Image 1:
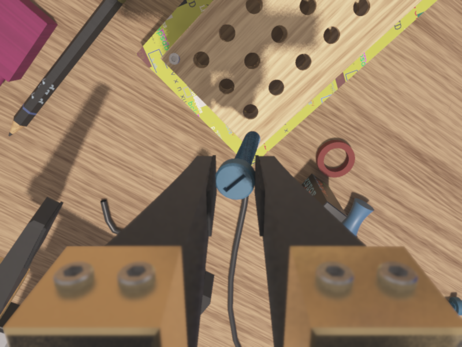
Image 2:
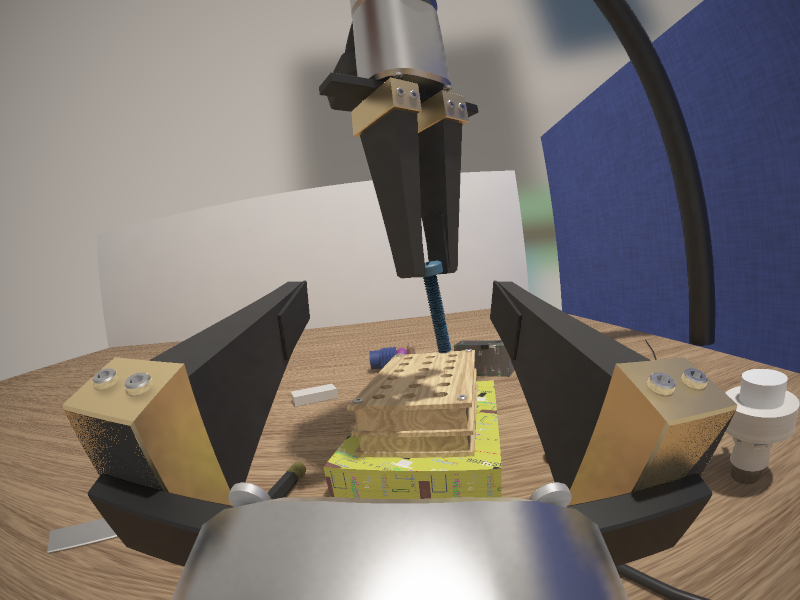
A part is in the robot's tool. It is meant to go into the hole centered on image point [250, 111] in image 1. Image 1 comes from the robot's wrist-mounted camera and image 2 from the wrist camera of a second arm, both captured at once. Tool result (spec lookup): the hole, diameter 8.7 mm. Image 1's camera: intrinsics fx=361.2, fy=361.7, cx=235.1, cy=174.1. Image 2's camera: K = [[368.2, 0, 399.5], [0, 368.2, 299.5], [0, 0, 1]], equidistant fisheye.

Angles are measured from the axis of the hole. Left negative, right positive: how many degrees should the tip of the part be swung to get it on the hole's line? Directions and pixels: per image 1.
-10°

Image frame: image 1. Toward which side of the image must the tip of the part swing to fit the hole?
Left

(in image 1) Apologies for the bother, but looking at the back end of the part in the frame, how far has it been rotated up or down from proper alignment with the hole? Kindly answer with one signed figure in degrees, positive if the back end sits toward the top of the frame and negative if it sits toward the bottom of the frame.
-4°

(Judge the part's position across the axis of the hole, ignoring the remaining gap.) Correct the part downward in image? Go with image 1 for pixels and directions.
No

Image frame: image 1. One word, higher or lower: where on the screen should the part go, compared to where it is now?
higher

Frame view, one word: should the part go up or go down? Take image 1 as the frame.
up
